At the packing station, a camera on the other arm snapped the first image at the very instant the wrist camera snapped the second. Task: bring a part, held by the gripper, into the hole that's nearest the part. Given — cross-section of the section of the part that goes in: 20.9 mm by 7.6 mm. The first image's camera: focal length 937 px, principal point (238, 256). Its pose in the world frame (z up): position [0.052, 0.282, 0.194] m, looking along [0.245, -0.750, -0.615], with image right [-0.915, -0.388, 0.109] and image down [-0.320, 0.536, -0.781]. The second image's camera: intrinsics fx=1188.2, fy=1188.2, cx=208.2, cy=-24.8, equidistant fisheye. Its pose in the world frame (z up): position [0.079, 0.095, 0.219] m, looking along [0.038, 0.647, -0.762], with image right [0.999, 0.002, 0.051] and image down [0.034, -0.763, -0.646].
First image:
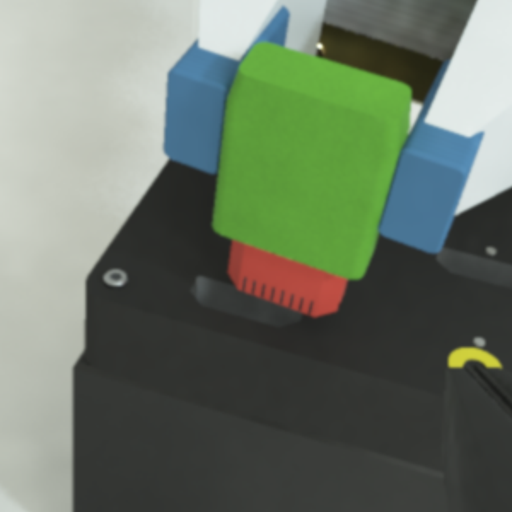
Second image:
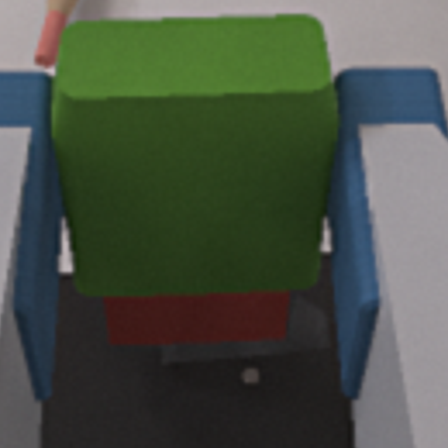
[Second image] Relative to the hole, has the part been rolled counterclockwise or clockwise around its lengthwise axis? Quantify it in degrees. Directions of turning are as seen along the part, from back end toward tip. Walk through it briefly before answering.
Across its tip, its midline runs from (109, 319) to (282, 313)
Matched to the hole, that would run from (110, 324) to (281, 308)
So it's rolled about 4° clockwise
So: clockwise, 4°

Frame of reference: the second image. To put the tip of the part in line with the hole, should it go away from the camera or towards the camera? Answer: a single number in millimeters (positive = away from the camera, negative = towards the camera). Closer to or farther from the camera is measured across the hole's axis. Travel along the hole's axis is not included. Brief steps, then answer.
The second image: tip at (196, 317), hole at (243, 327)
The first image: tip at (282, 289), hole at (245, 303)
Let g be the gap along the axis, d the offset away from the second image's camera, and s the offset to the right in the second image
s ≈ -6.0 mm
In the second image it looks 0.1 mm out along the axis: 0.4 g + 0.91 d + 0.05 s = 0.1
In the first image it looks 3.4 mm out along the axis: 0.76 g - 0.59 d + 0.27 s = 3.4
Solving: g = 5.2 mm, d = -1.8 mm
So: +1.8

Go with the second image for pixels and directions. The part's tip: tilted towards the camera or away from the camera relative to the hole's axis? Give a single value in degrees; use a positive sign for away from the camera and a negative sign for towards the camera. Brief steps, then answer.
If it were straight, the part would be seen about 24° from end-on
It's seen about 31° from end-on
Its back end leans 31 - 24 = 7° away from the camera, so its tip points towards the camera
So: -7

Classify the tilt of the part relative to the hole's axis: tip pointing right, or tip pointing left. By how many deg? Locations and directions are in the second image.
right, 4°

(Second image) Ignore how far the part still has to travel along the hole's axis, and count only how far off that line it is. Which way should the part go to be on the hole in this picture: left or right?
right
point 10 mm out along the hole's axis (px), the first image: (252, 261)
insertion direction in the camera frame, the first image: [-0.11, 0.78, 0.61]
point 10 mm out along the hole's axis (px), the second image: (250, 294)
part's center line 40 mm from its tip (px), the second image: (194, 99)
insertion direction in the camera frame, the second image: [-0.05, 0.65, 0.76]
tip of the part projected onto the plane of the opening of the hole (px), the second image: (194, 333)
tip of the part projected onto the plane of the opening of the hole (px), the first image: (278, 311)

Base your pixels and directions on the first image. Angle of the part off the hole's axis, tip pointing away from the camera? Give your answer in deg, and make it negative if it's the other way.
+8

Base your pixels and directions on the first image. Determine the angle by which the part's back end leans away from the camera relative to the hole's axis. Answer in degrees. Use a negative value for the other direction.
-8
